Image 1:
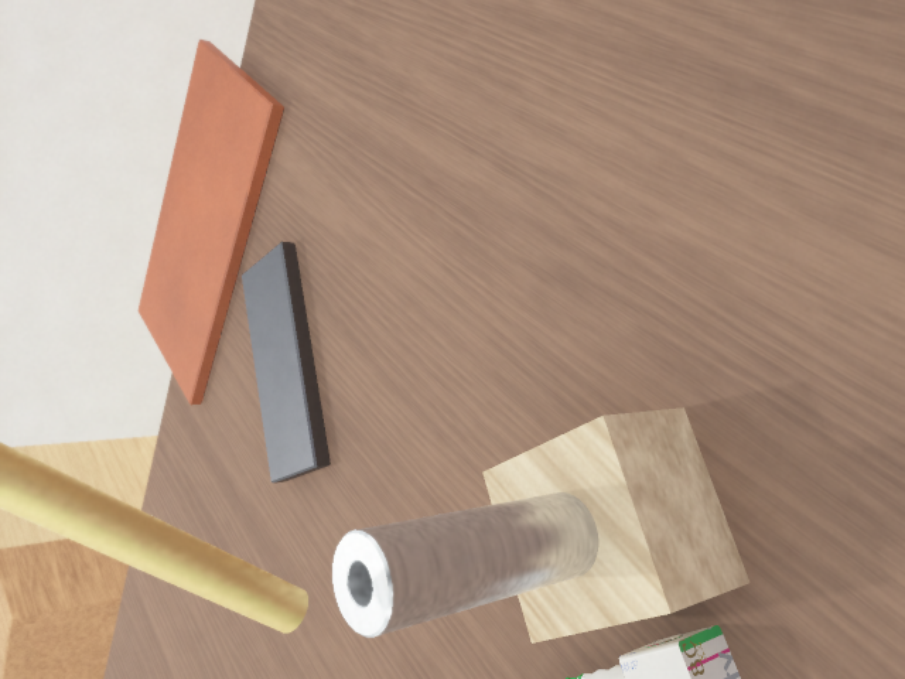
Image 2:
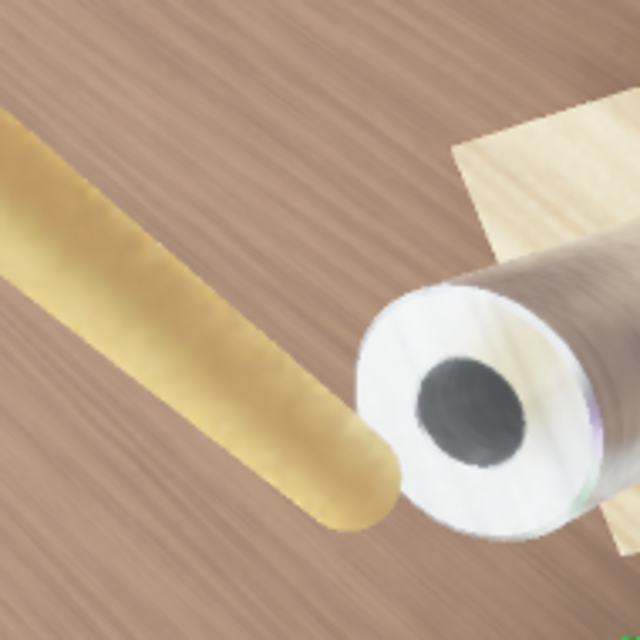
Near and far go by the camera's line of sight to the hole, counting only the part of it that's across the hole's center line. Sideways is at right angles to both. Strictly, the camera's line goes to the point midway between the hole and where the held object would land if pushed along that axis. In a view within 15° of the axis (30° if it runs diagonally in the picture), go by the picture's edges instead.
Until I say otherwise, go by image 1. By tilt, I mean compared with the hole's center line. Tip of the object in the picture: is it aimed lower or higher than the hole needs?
lower
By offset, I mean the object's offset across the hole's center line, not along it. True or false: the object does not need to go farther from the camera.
True
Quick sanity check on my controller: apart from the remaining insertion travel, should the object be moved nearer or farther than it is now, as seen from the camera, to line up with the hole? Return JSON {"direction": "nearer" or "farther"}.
{"direction": "nearer"}
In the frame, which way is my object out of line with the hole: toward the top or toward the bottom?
bottom
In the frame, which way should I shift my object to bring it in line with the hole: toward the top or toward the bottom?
top
